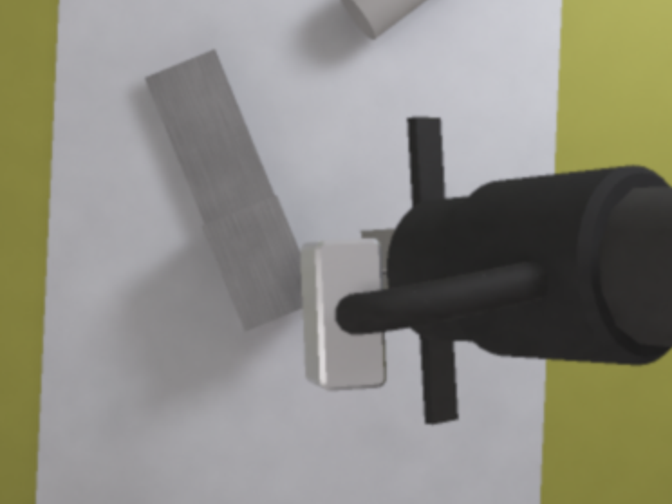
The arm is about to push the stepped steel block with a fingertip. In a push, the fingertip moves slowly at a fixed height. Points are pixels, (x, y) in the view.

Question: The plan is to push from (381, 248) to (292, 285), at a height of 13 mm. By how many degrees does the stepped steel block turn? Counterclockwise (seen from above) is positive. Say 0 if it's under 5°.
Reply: -10
